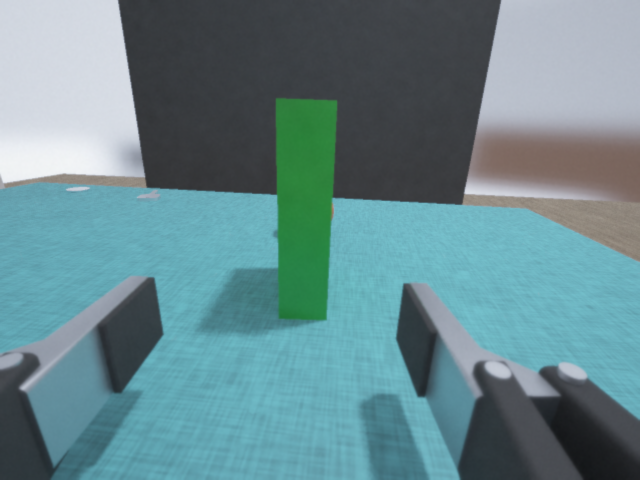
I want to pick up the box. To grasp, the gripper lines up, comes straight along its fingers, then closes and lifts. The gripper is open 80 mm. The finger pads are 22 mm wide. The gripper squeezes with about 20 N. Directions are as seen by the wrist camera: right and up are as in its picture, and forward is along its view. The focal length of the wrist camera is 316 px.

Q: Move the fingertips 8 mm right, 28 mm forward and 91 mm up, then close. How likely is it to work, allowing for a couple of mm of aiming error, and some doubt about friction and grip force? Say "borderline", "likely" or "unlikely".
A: borderline

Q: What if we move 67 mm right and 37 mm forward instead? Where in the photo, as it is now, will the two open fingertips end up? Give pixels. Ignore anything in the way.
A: (351, 289) and (527, 293)

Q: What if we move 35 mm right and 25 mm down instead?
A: (266, 382) and (503, 386)
